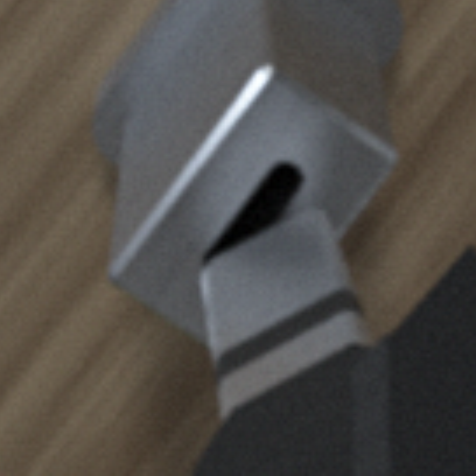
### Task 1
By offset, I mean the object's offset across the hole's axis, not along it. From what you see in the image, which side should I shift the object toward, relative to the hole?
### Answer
The left

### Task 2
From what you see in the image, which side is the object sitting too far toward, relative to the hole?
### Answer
The right

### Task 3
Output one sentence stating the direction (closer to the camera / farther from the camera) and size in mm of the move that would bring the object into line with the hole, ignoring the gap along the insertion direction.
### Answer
Move it 1.1 mm closer to the camera.

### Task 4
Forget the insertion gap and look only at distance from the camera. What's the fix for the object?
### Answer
Move it toward the camera.

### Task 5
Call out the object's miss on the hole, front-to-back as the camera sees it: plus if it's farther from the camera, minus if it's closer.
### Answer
+1.1 mm

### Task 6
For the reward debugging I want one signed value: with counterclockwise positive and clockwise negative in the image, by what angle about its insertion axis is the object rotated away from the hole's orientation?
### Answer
-28.6°

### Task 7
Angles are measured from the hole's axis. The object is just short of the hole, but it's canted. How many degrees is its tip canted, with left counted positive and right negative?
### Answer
+4.4°

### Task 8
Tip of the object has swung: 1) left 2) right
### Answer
1

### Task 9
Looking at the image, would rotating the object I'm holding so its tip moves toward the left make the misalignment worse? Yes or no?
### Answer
Yes

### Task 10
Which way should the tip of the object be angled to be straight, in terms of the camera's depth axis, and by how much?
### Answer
Toward the camera, 8.1°

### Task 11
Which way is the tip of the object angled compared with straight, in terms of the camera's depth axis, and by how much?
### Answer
Away from the camera, 8.1°
